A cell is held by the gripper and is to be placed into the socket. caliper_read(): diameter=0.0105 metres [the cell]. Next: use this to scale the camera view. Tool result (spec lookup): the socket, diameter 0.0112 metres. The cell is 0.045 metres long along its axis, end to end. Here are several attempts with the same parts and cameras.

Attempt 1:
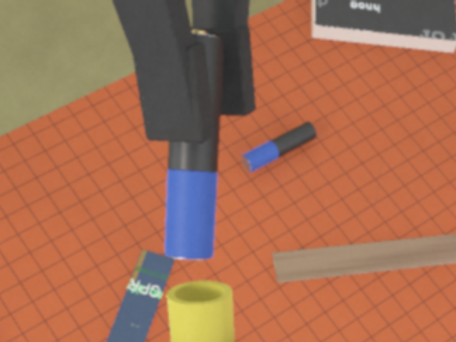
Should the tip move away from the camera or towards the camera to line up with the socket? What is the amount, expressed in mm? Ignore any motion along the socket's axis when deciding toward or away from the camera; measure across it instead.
away, 0.4 mm

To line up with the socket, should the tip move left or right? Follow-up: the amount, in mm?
right, 1.8 mm
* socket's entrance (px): (199, 292)
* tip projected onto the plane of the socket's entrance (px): (191, 293)
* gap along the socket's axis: 8.5 mm

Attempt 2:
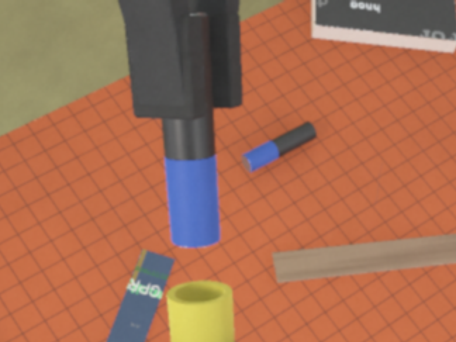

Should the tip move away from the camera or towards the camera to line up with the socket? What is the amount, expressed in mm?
0.0 mm

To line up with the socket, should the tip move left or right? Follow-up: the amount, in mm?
0.0 mm
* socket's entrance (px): (199, 292)
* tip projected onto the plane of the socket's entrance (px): (199, 292)
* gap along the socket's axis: 11.8 mm

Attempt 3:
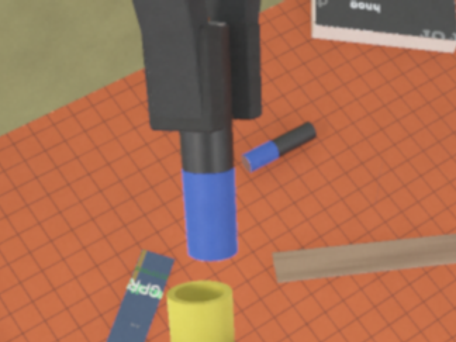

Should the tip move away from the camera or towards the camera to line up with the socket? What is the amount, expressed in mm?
away, 4.0 mm

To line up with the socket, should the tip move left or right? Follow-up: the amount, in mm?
left, 3.4 mm
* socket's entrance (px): (199, 292)
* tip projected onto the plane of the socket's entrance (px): (215, 298)
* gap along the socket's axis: 10.2 mm

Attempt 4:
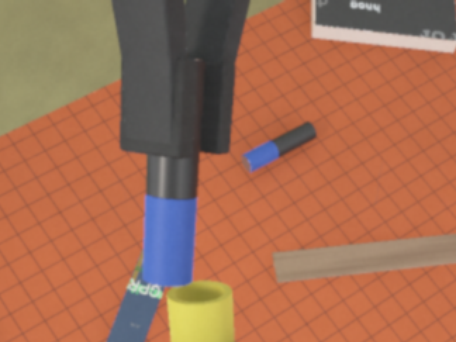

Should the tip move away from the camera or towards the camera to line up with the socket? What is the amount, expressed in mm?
away, 4.2 mm

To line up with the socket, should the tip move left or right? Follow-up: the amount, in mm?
right, 6.7 mm
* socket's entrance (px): (199, 292)
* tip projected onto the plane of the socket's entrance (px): (169, 301)
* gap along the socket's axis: 4.8 mm

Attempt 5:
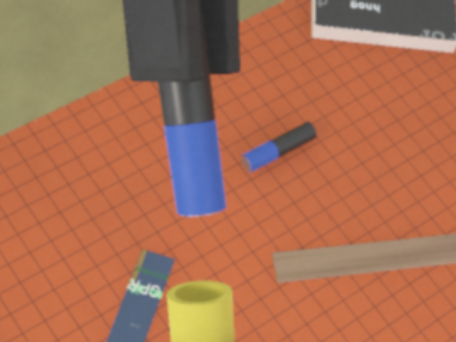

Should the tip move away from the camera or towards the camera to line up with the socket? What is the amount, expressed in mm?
towards, 0.4 mm

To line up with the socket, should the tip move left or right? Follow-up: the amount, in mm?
left, 1.6 mm
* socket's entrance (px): (199, 292)
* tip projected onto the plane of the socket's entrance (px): (207, 291)
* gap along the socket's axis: 18.1 mm

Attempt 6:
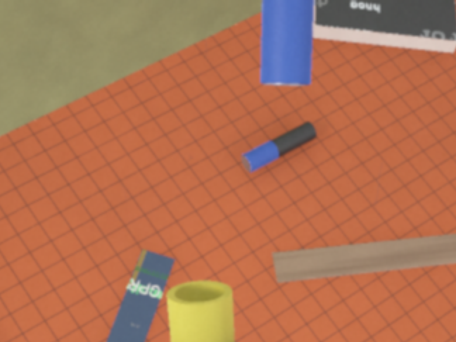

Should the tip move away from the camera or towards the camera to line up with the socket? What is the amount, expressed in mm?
towards, 9.6 mm

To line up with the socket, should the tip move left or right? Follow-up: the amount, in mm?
left, 20.1 mm
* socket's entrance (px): (199, 292)
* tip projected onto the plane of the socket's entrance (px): (287, 274)
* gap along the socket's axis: 41.8 mm

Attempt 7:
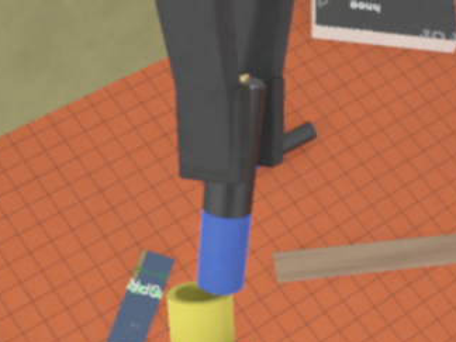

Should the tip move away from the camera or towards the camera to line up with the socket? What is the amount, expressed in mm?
towards, 1.5 mm

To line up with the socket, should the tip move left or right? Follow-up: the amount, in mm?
left, 4.7 mm
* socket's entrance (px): (199, 292)
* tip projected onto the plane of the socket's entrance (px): (220, 288)
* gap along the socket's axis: 1.0 mm

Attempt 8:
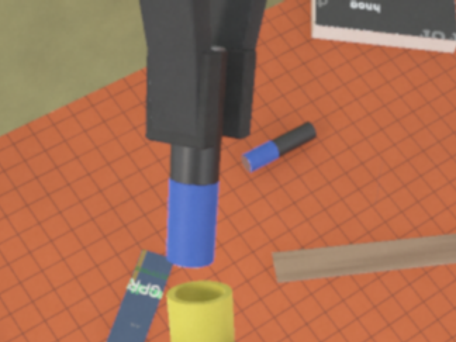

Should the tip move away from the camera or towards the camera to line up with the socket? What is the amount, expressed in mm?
towards, 3.2 mm

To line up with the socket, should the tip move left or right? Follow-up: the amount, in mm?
right, 1.6 mm
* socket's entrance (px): (199, 292)
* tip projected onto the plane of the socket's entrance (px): (192, 287)
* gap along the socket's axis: 6.5 mm
